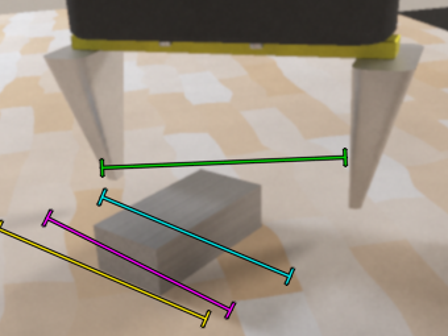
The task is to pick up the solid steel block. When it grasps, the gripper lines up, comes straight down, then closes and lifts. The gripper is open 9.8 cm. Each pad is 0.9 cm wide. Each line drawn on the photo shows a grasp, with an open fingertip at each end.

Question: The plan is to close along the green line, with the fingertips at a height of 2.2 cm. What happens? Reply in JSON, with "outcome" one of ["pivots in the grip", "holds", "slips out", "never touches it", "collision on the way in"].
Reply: {"outcome": "never touches it"}
